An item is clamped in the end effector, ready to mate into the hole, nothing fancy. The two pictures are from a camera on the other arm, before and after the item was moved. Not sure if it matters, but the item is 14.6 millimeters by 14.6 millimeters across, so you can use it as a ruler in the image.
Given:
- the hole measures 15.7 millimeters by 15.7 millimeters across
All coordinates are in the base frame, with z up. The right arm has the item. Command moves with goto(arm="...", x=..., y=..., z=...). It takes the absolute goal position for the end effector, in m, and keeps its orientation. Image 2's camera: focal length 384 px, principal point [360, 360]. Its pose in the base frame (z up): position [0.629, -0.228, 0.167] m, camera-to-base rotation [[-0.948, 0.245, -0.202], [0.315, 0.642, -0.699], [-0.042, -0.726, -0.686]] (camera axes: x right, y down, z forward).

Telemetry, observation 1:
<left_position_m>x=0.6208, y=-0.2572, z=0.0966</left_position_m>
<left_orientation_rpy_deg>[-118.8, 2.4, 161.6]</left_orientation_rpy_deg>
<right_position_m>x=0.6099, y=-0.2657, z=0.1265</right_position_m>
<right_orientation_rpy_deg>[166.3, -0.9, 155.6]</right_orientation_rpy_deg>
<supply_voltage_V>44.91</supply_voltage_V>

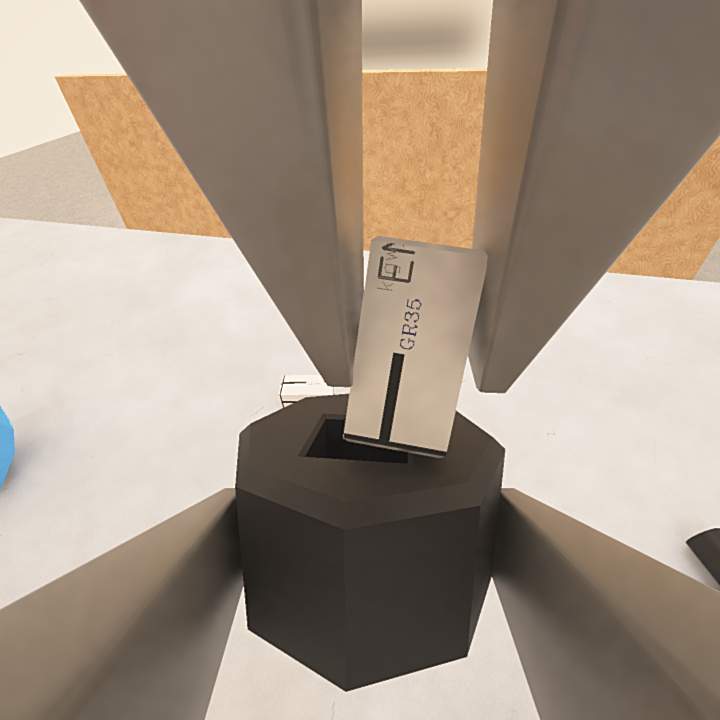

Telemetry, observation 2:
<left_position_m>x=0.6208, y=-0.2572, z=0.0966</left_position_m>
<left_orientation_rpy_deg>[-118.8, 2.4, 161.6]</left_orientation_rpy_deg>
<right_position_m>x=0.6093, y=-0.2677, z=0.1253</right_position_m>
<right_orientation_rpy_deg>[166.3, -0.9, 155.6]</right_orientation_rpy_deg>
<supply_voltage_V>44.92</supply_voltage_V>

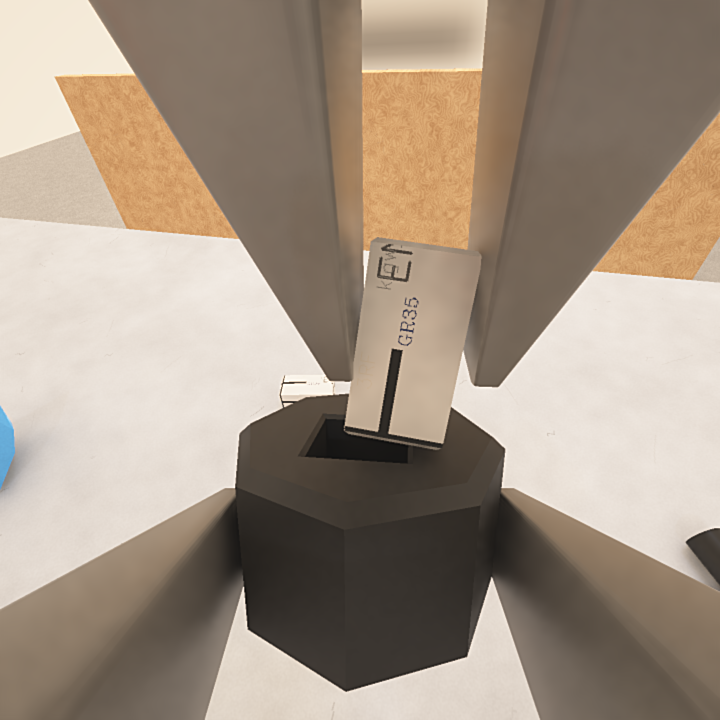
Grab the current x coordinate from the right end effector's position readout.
0.6093 m
